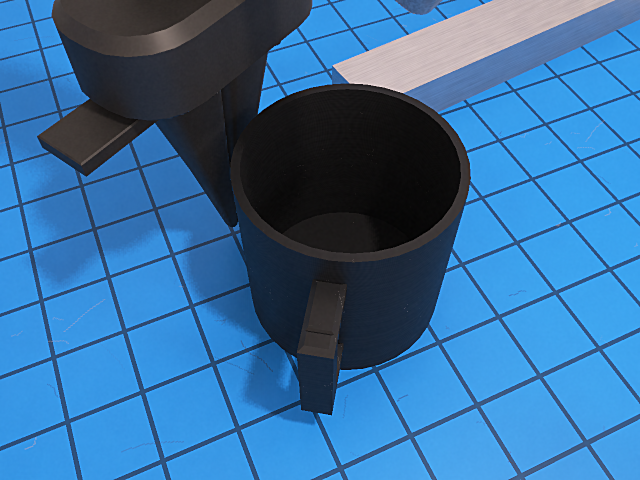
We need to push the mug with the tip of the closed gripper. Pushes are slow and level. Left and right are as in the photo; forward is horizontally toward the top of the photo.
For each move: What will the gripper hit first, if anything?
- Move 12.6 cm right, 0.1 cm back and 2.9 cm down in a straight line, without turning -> The mug
